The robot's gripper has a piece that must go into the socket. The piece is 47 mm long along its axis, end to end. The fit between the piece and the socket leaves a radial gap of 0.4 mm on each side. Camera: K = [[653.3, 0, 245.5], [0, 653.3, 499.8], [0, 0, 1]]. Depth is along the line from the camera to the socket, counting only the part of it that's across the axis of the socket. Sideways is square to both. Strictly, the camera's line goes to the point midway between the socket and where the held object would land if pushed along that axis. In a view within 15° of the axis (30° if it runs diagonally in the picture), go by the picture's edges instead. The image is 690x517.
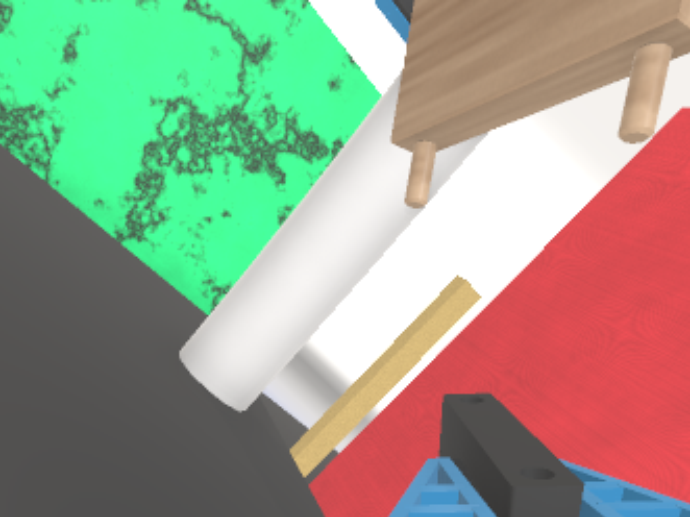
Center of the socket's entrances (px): (499, 430)
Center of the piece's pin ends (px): (505, 177)
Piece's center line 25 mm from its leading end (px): (535, 25)
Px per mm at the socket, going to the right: 5.4
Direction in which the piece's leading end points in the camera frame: [-0.15, 0.98, 0.12]
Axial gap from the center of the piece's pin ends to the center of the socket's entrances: 45.2 mm
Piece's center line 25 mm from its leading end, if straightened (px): (522, 4)
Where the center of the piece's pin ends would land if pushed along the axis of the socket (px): (482, 424)
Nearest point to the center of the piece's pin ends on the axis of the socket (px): (525, 175)
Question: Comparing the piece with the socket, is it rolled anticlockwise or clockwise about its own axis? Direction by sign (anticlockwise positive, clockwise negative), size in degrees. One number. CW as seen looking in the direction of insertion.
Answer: 32
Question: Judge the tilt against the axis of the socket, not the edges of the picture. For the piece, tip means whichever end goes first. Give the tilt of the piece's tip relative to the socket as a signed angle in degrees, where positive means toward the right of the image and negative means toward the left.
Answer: -5°
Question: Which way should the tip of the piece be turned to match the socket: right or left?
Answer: Right
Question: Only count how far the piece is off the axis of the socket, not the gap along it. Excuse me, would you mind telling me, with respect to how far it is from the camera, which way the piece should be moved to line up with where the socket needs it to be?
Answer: Nearer the camera
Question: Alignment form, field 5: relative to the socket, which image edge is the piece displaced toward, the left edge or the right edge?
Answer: Left edge
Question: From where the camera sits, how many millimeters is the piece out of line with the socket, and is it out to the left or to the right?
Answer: 3.2 mm, to the left
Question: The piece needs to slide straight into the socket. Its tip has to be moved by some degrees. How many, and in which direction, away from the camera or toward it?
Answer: 20 degrees, away from the camera.
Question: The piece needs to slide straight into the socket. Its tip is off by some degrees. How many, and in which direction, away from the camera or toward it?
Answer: 20 degrees, toward the camera.
